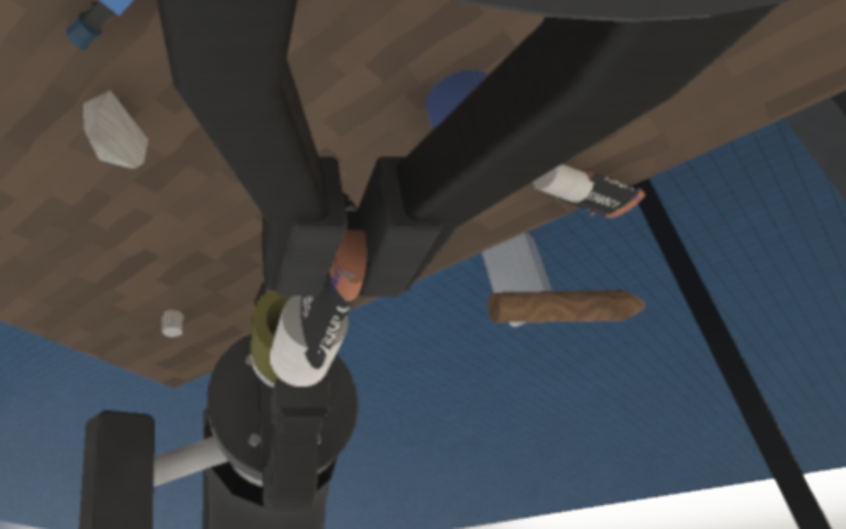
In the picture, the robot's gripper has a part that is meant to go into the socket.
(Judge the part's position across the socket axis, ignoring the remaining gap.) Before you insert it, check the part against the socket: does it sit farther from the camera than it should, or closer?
Closer
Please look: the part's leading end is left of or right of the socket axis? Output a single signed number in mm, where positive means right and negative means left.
3
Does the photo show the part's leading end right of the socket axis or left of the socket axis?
right
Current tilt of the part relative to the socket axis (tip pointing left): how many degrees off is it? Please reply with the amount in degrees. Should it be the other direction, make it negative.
4
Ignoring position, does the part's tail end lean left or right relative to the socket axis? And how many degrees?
4° right
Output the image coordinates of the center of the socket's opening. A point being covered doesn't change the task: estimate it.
(295, 319)
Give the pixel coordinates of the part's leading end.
(298, 360)
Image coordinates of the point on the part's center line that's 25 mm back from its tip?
(315, 317)
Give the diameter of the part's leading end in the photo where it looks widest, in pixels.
56
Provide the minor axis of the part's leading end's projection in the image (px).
49
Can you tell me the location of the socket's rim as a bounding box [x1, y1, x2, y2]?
[266, 294, 324, 345]
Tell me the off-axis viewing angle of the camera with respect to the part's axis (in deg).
25
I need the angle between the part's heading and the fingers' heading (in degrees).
0
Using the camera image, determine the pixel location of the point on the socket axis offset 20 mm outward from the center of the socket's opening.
(300, 284)
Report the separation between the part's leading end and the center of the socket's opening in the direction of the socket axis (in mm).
6
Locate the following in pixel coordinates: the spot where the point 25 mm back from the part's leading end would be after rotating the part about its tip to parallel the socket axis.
(307, 317)
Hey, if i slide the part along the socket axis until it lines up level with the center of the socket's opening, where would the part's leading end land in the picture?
(297, 368)
